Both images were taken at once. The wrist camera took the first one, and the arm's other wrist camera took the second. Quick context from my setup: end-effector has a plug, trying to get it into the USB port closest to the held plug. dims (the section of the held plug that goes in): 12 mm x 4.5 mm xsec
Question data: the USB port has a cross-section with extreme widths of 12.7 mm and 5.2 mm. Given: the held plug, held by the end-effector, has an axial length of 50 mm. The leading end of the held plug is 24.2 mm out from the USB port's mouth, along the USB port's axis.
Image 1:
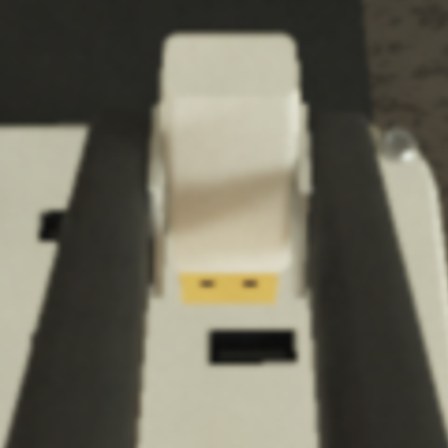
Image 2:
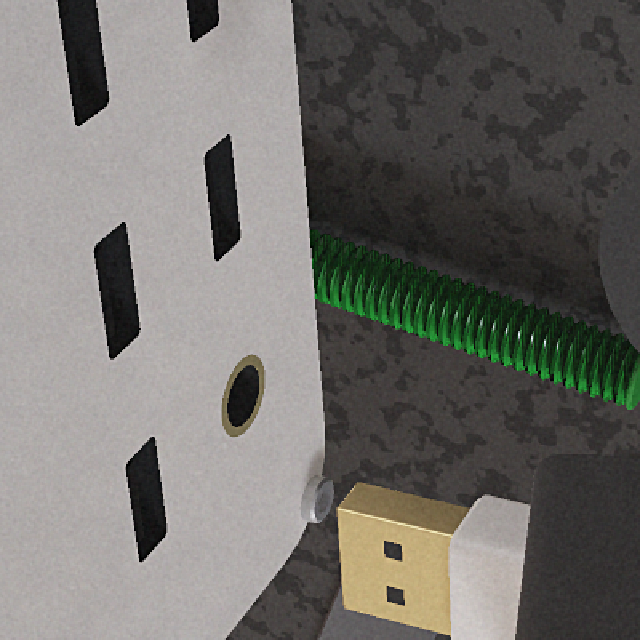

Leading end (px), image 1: (228, 287)
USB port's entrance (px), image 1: (252, 346)
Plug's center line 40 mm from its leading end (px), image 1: (229, 117)
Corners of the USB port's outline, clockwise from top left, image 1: (206, 329), (296, 327), (298, 364), (206, 365)
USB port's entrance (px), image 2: (147, 499)
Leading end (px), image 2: (349, 545)
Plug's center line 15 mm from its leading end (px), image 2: (496, 581)
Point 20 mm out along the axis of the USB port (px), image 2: (325, 546)
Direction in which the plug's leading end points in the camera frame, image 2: [-0.95, -0.17, 0.28]
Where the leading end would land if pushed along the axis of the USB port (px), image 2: (128, 487)
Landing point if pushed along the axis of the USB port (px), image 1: (227, 365)
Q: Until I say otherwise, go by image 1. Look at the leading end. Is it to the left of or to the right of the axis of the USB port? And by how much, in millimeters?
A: Left, 3.4 mm
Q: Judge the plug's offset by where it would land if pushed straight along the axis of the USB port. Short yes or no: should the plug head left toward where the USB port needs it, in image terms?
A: No
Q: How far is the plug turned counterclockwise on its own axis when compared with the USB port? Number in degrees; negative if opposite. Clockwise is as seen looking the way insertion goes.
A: -1
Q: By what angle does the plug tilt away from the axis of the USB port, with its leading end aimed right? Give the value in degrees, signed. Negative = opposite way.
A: 0
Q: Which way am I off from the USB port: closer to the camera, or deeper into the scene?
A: Closer to the camera.
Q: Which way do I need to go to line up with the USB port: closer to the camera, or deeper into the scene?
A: Deeper into the scene.
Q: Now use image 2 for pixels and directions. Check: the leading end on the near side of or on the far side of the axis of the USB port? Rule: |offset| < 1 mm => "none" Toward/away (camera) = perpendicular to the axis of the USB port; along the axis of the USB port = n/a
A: Near side
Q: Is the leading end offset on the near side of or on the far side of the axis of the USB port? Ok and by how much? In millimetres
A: Near side, 4.4 mm
